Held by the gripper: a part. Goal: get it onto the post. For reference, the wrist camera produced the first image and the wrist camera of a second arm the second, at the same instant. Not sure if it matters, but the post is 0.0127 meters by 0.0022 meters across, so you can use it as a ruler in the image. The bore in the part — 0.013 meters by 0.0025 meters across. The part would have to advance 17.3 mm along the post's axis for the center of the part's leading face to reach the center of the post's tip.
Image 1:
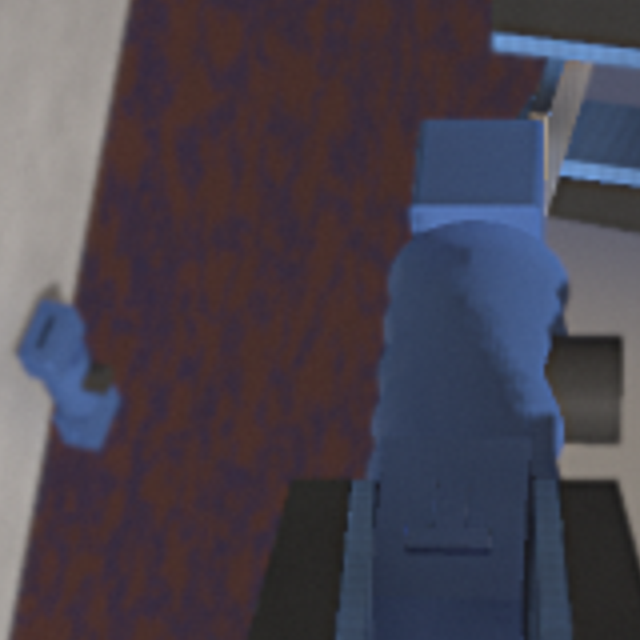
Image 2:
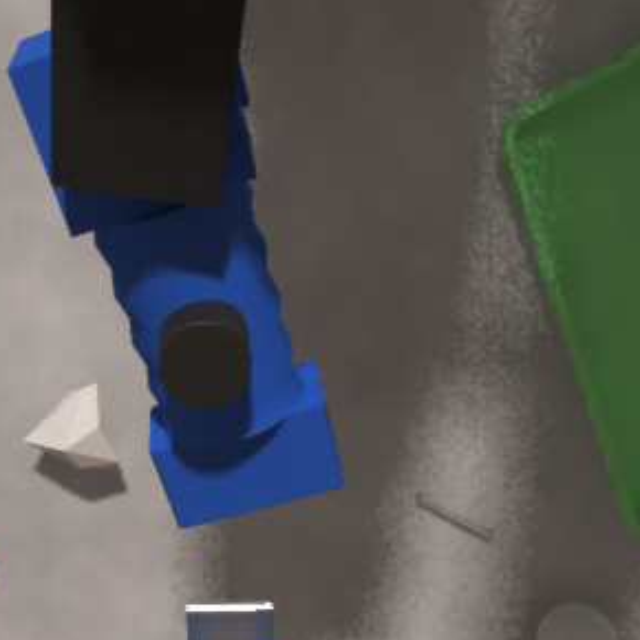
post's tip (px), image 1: [537, 167]
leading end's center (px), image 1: [485, 203]
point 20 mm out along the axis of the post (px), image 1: [508, 255]
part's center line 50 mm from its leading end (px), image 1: [456, 592]
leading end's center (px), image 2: [258, 484]
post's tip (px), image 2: [229, 603]
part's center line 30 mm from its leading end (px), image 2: [192, 279]
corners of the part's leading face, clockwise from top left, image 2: [179, 481], [335, 439], [345, 487], [179, 531]
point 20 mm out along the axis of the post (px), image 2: [226, 477]
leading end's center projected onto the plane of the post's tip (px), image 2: [259, 591]
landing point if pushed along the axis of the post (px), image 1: [511, 129]

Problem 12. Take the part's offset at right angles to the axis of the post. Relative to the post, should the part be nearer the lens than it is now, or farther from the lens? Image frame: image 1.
Farther

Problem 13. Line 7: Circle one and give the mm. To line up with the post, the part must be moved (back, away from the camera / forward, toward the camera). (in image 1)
Back, away from the camera, 3.4 mm

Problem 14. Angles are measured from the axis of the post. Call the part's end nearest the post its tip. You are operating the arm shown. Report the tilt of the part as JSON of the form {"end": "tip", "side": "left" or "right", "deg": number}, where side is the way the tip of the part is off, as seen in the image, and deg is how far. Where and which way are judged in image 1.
{"end": "tip", "side": "left", "deg": 10}

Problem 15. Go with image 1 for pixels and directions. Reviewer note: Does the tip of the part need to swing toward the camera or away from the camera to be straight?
The tip needs to swing 13° away from the camera.

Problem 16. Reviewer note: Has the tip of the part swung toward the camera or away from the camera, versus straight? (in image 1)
The tip has swung 13° toward the camera.
